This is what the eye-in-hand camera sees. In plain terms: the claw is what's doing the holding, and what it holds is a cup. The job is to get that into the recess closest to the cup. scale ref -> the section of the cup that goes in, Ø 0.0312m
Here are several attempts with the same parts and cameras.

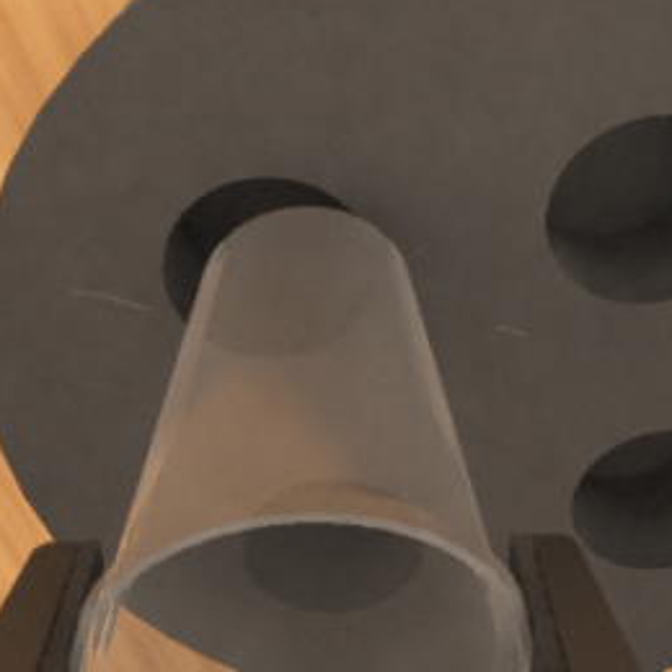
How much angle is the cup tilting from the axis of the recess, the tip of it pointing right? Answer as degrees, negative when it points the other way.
-2
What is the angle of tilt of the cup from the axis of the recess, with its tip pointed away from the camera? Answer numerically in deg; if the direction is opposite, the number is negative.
-2
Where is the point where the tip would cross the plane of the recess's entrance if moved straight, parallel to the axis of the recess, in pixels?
(307, 272)

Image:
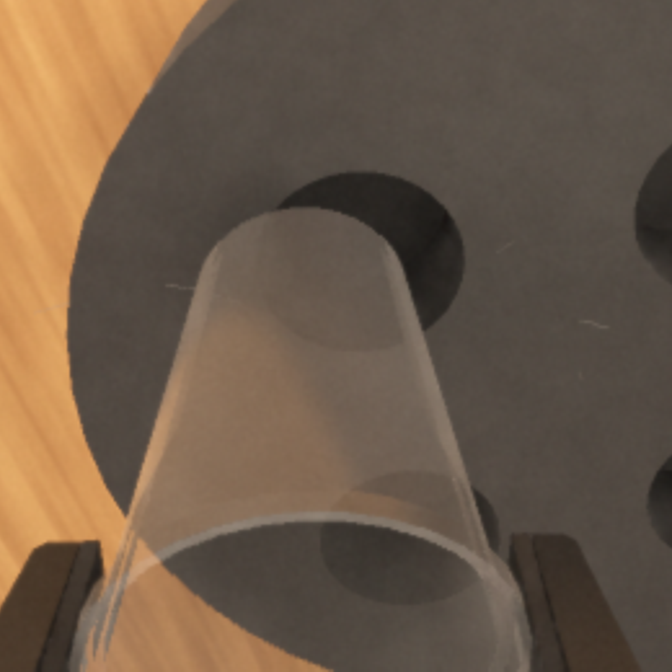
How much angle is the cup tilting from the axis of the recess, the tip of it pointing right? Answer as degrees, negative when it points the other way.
-2
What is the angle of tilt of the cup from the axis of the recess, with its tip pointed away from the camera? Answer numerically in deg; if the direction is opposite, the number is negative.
-2
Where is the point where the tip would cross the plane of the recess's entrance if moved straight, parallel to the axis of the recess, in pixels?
(303, 269)

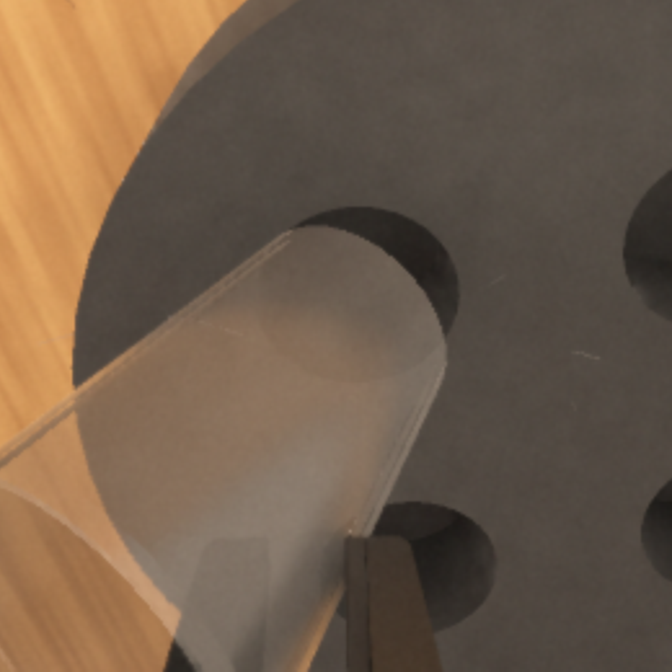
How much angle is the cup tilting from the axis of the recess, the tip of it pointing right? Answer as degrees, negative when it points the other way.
30
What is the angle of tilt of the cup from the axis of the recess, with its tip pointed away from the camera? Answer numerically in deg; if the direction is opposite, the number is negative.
-2
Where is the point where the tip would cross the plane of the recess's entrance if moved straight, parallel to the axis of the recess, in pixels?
(342, 268)

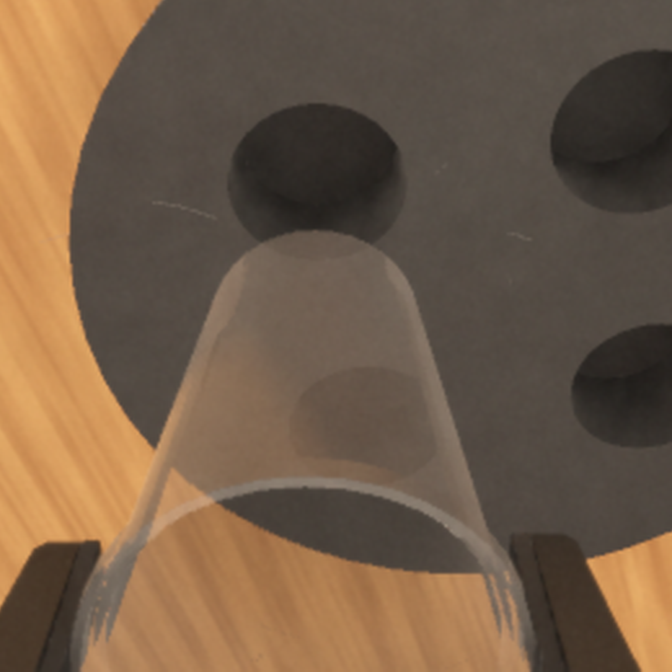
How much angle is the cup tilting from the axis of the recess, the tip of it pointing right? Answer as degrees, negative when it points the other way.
0
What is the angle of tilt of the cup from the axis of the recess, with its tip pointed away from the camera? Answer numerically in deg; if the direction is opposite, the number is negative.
6
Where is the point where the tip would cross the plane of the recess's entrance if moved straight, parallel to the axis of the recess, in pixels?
(317, 212)

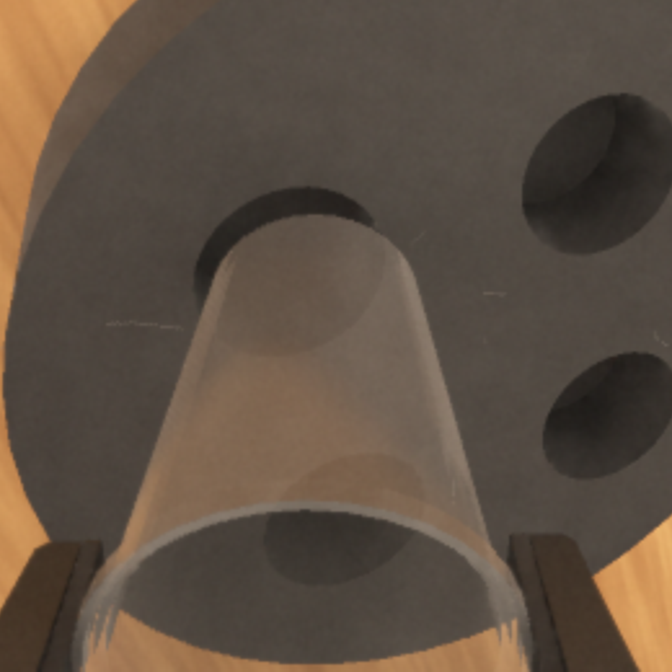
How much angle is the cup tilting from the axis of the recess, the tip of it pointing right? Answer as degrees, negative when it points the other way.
15
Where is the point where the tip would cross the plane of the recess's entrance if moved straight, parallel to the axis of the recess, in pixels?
(292, 249)

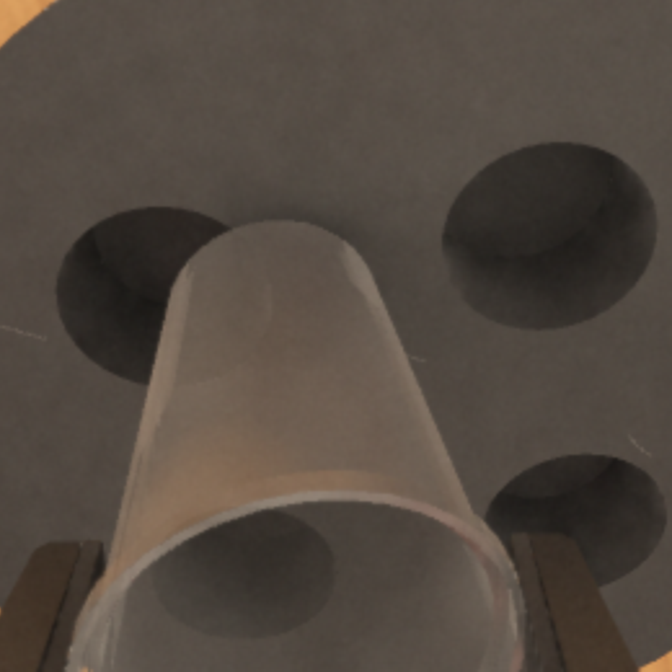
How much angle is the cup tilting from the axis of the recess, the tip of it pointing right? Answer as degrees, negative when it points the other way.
-6
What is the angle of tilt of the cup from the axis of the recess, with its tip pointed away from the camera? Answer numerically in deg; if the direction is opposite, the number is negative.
2
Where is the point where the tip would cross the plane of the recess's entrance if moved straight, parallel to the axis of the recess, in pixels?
(275, 293)

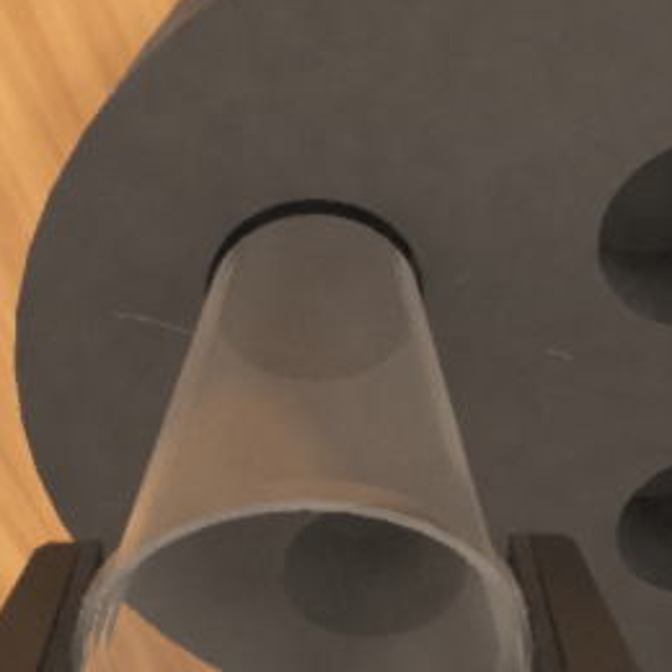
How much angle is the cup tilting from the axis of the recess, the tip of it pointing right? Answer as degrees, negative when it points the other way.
0
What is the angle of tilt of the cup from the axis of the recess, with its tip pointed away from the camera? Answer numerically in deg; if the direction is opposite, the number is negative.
0
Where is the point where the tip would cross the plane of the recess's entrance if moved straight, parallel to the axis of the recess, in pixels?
(315, 294)
